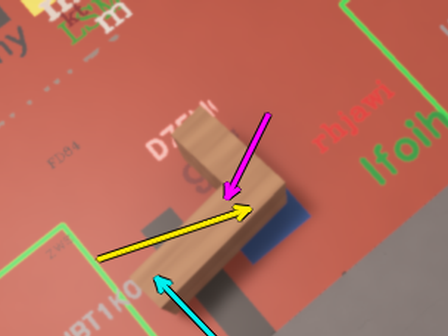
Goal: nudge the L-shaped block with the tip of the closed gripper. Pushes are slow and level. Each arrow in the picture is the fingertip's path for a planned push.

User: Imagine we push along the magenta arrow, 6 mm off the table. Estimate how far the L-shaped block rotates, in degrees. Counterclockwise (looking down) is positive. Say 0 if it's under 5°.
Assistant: 0
